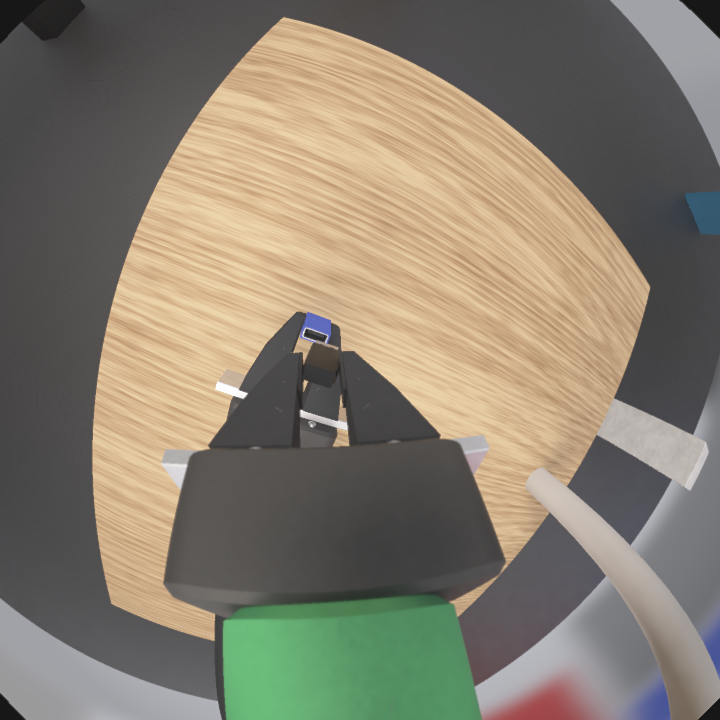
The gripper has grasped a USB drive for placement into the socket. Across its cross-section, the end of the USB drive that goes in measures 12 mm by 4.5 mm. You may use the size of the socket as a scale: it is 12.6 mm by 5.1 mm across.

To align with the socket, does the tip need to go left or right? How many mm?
6.2 mm left
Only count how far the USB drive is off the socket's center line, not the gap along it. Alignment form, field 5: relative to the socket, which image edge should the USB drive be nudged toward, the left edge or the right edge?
Left edge
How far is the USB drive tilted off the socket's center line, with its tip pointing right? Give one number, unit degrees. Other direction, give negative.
3.6
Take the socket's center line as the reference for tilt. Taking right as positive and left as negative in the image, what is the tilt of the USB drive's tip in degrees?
3.6°
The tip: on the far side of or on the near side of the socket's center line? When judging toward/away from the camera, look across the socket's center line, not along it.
far side
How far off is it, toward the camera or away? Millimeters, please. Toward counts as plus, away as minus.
-1.0 mm
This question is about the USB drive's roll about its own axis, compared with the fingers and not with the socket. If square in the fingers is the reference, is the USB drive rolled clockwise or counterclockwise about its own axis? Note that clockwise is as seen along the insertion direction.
clockwise
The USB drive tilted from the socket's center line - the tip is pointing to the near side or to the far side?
far side
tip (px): [326, 347]
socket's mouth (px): [315, 336]
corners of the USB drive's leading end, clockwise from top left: [316, 339], [338, 347], [335, 355], [313, 347]
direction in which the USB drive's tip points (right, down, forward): [-0.05, -0.32, 0.95]
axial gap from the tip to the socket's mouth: 11.8 mm
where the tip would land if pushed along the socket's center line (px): [326, 338]
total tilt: 10.8 degrees
